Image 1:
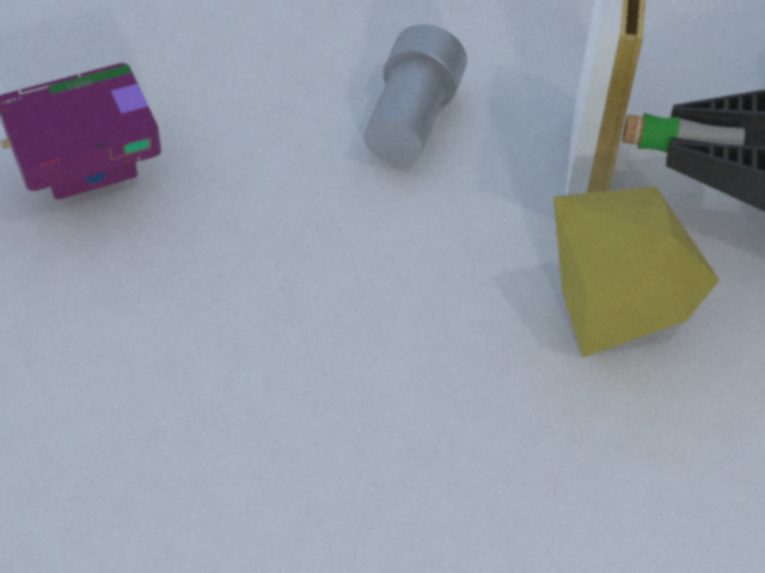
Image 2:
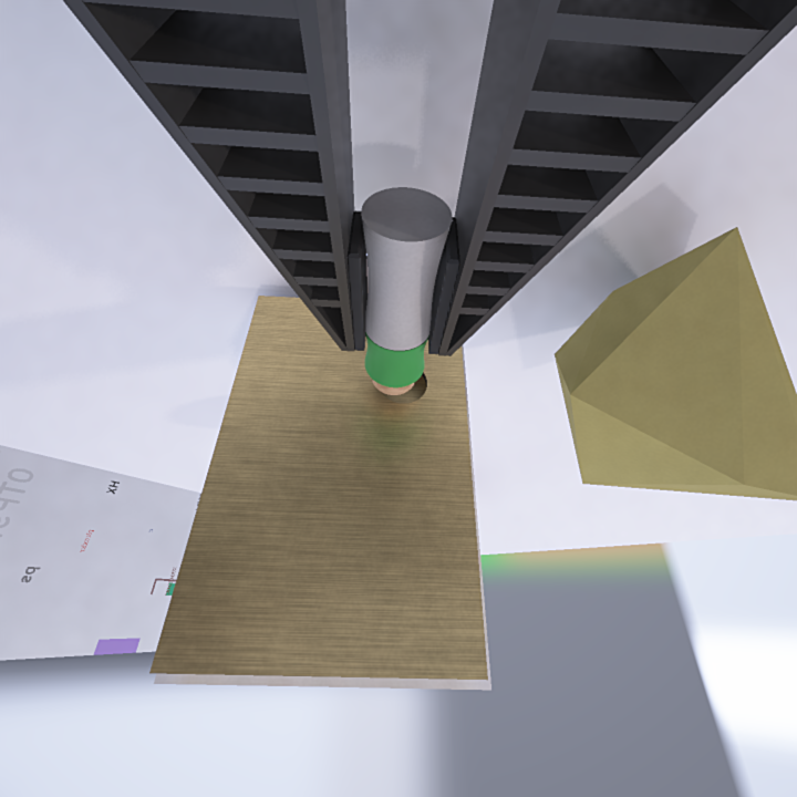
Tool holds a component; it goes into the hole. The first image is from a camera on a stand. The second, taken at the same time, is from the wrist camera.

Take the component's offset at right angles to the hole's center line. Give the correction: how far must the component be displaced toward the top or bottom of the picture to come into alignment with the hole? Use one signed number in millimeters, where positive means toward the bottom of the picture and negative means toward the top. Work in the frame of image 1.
+2 mm

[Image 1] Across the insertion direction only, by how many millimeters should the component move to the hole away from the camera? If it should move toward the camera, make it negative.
-2 mm

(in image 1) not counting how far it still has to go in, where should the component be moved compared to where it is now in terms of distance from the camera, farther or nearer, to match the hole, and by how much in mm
nearer, 2 mm
